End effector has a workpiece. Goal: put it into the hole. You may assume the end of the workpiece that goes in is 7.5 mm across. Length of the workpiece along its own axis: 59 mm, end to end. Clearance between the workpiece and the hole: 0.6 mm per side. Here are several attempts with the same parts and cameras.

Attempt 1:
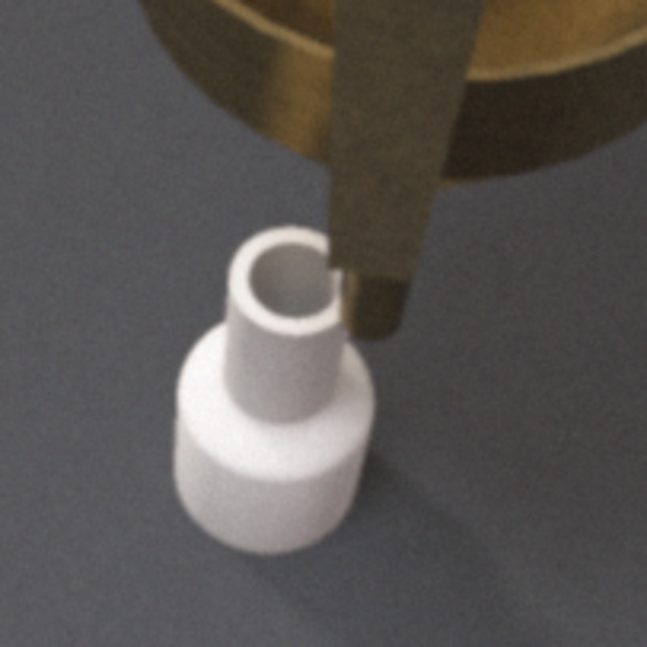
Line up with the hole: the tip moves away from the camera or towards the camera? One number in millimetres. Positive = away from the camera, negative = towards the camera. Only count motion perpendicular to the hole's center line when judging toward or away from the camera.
2.6
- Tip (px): (370, 314)
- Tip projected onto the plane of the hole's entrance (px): (369, 317)

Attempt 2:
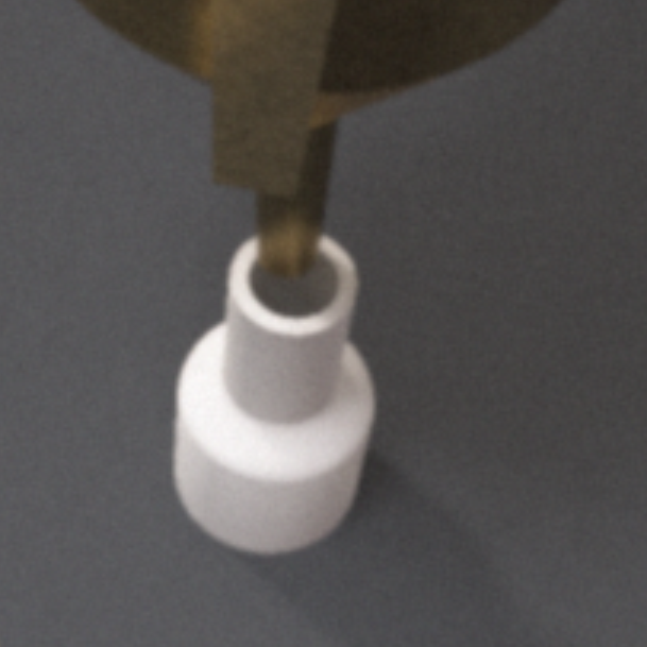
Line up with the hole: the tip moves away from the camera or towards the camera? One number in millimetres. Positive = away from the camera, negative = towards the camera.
-2.7
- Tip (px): (287, 252)
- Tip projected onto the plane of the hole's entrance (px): (287, 255)
